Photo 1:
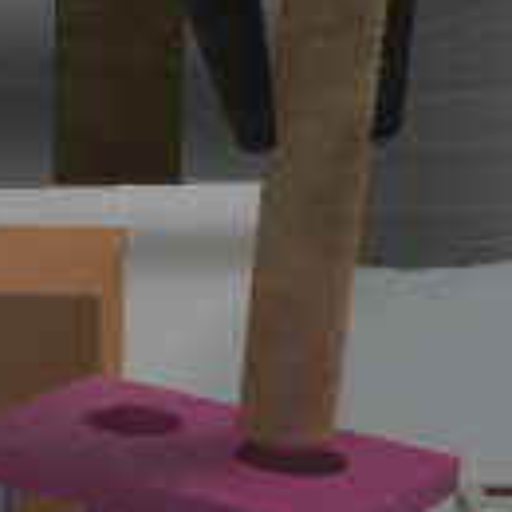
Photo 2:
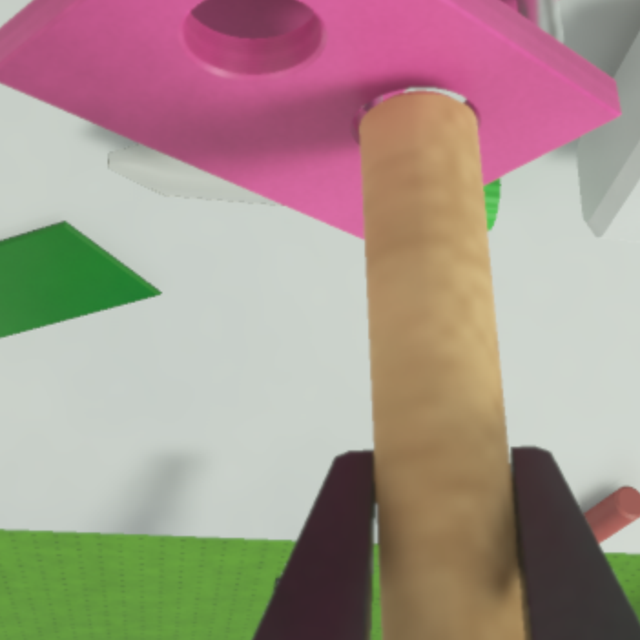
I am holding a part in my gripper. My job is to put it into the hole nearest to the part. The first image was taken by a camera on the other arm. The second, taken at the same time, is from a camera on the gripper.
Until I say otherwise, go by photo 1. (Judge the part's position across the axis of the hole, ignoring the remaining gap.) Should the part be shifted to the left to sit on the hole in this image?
No

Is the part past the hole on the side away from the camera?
Yes
